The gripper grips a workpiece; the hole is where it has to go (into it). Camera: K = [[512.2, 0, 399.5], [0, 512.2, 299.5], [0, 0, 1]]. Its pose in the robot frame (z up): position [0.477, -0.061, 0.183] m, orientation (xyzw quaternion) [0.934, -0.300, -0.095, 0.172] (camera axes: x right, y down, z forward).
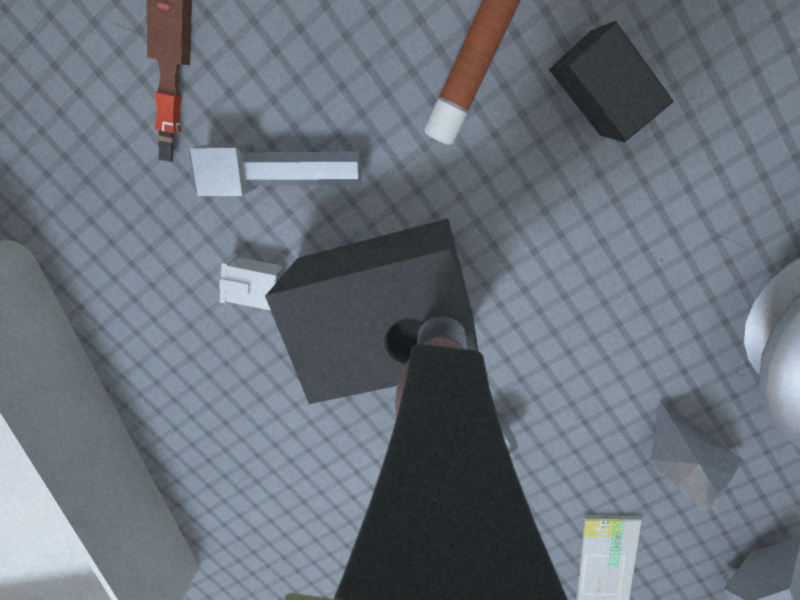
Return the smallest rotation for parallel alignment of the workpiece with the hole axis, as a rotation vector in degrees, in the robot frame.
[-4, 4, 0]

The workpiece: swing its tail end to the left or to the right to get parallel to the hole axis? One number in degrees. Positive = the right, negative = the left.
0

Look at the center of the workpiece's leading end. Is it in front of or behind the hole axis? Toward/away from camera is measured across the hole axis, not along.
In front

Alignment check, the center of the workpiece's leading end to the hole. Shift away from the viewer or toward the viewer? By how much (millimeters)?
3.8 mm away

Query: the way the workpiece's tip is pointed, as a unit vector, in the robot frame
[0.06, 0.08, -1.00]

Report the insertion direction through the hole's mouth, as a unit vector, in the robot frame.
[0.00, 0.00, -1.00]

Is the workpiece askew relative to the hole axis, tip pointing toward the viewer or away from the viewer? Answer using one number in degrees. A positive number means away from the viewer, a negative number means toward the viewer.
-6

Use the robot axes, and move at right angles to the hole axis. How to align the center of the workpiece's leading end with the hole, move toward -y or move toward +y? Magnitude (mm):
3.1 mm +y
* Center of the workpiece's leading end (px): [441, 335]
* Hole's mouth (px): [410, 342]
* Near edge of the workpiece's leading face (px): [443, 316]
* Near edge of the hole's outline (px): [411, 320]
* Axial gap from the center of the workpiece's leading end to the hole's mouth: 1.8 mm
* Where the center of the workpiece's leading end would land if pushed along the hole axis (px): [441, 333]
